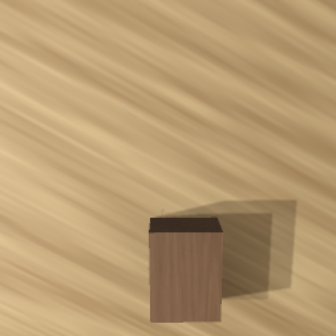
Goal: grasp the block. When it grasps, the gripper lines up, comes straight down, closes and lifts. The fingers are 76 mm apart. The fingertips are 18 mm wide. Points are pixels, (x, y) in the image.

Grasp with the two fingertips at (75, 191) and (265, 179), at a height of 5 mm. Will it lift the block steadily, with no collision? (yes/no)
no
